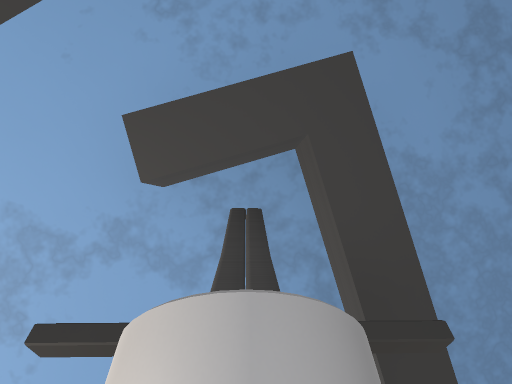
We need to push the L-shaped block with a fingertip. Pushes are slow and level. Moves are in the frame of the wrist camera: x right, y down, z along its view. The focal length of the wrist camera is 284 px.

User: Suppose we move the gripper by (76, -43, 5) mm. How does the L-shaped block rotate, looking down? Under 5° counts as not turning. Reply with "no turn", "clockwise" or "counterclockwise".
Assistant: clockwise
